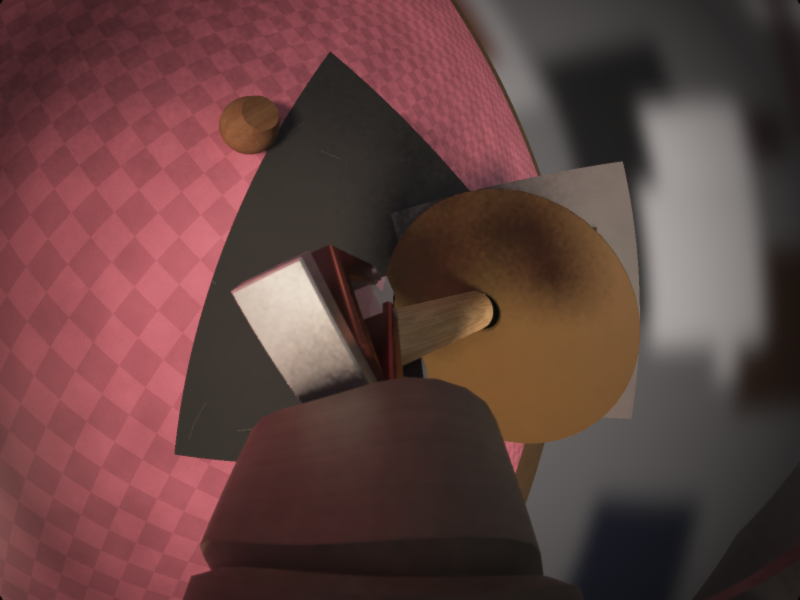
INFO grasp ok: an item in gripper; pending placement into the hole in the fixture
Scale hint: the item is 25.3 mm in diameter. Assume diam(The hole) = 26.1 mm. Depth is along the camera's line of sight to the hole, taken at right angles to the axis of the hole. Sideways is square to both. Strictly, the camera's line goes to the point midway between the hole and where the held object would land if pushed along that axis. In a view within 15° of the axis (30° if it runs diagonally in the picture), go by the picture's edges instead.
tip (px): [475, 310]
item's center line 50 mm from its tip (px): [432, 325]
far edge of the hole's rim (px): [469, 322]
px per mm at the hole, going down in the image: 1.5
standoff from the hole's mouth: 0.007 m
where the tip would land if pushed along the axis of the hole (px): [479, 306]
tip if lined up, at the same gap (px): [476, 315]

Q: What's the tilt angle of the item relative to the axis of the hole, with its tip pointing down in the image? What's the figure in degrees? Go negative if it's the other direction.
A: 10

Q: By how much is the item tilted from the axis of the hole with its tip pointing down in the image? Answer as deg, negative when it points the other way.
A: 10
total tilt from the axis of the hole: 13 degrees
